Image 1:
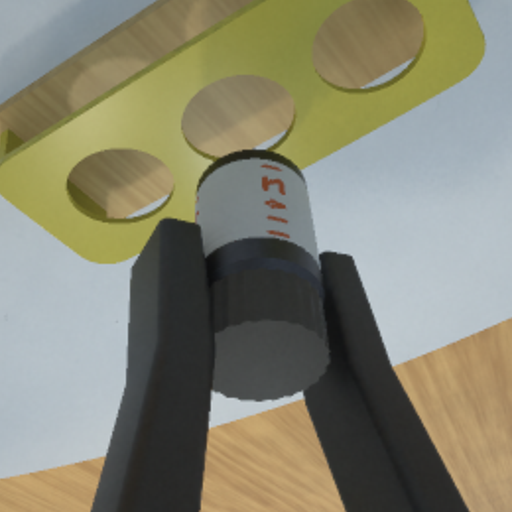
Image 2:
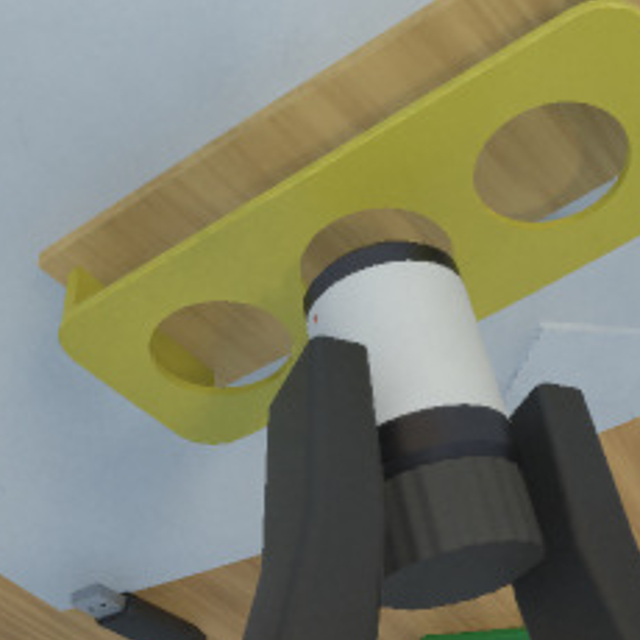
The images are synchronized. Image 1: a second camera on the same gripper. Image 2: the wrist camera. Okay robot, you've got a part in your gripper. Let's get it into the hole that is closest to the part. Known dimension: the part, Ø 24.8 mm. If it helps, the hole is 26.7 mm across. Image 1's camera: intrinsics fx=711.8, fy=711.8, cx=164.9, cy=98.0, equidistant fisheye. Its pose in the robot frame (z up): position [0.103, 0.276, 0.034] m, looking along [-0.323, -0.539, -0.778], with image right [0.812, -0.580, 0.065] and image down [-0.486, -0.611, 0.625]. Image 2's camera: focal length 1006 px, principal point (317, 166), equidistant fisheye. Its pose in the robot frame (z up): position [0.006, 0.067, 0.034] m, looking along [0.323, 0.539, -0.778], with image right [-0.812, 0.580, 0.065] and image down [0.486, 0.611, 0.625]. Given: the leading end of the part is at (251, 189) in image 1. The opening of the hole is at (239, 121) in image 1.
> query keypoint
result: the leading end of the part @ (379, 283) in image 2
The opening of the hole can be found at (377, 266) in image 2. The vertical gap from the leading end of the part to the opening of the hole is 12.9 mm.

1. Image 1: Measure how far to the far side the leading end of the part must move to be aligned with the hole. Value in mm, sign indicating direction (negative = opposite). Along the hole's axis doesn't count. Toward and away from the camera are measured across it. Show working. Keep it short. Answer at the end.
Image 1: leading end at (251, 189), hole at (239, 121)
Image 2: leading end at (379, 283), hole at (377, 266)
Let g be the gap along the axis, d the offset away from image 1's camera, and s the offset to the right in image 1
s ≈ -0.6 mm
In image 1 it looks 15.4 mm out along the axis: 0.67 g + 0.75 d = 15.4
In image 2 it looks 2.6 mm out along the axis: 0.71 g - 0.7 d + 0.05 s = 2.6
Solving: g = 12.7 mm, d = 9.2 mm
Answer: -9.2

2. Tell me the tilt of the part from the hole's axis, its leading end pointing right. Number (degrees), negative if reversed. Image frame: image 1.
5

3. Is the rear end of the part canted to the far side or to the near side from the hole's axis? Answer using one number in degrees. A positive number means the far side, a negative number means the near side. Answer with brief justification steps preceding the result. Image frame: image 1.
Leading end at (251, 189)
30 mm back along its center line: (257, 285)
If it were straight, that would be at (273, 297)
The difference has a component of 13.6 px to the near side
At about 2.88 px/mm, that's 13.6 / 2.88 = 4.7 mm
Its rear end leans asin(4.7 / 30) = 9° that way, so its leading end points to the far side
Answer: -9
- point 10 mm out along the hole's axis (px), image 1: (245, 151)
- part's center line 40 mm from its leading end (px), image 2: (443, 516)
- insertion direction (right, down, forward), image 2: [-0.06, -0.63, 0.78]
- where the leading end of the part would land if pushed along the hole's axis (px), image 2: (370, 228)
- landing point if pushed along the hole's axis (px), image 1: (243, 150)
